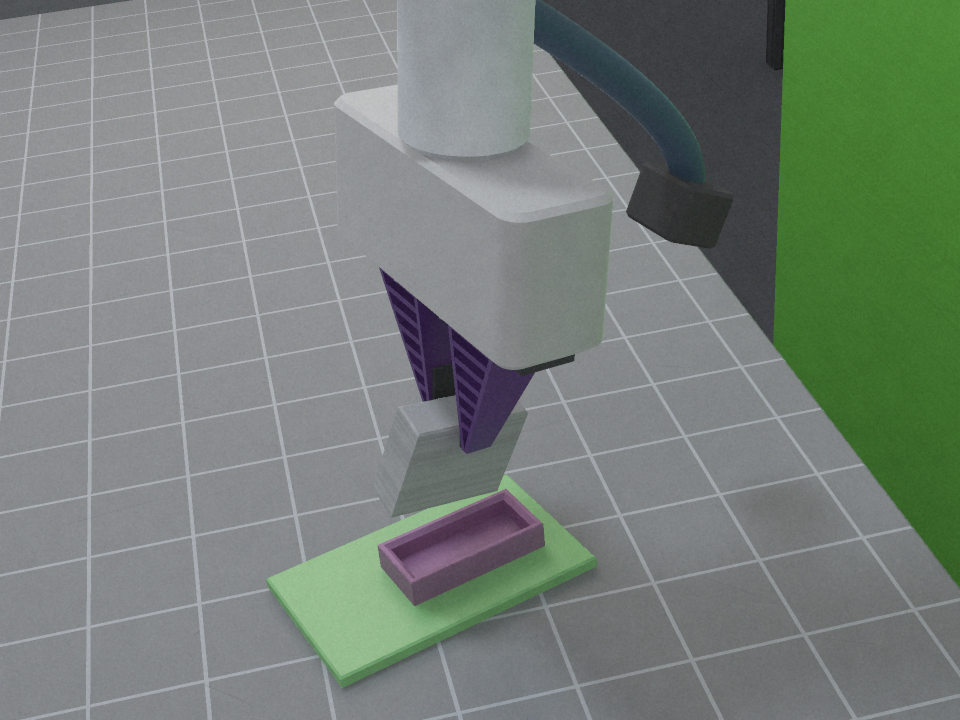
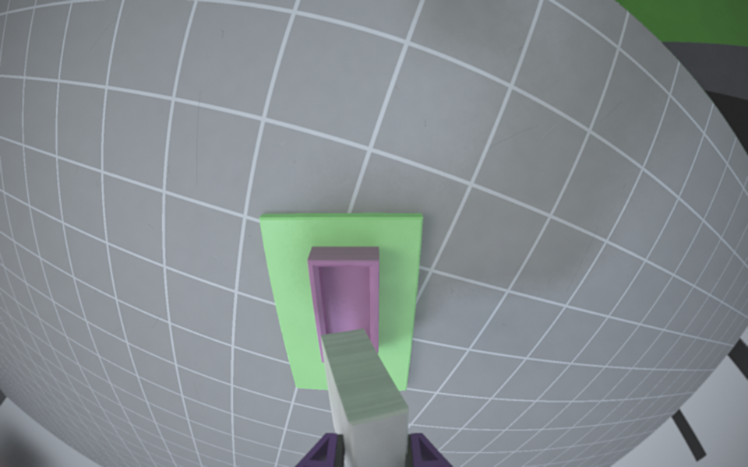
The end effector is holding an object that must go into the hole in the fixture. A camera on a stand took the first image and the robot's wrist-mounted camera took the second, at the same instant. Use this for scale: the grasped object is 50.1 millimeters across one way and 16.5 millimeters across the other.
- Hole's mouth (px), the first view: [460, 533]
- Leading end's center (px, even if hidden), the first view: [435, 490]
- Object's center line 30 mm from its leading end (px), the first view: [453, 439]
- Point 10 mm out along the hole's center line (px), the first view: [458, 515]
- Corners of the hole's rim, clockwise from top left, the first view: [390, 545], [503, 496], [530, 521], [415, 574]
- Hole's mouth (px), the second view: [346, 319]
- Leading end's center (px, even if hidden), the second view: [346, 381]
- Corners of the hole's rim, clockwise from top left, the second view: [317, 269], [369, 269], [370, 359], [328, 358]
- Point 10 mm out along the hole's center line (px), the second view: [344, 334]
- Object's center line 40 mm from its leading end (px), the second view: [375, 453]
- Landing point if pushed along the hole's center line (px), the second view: [350, 334]
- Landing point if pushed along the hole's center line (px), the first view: [441, 544]
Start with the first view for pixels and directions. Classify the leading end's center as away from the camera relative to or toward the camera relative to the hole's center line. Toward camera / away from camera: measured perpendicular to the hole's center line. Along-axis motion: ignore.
Toward
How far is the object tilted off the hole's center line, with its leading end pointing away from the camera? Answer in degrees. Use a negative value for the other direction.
10
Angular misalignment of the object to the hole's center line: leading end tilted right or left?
Left
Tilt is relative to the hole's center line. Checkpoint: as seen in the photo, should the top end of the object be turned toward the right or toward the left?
left
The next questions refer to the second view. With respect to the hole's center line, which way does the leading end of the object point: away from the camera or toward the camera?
Away
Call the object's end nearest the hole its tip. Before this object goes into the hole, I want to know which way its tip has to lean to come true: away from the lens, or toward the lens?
Toward the lens
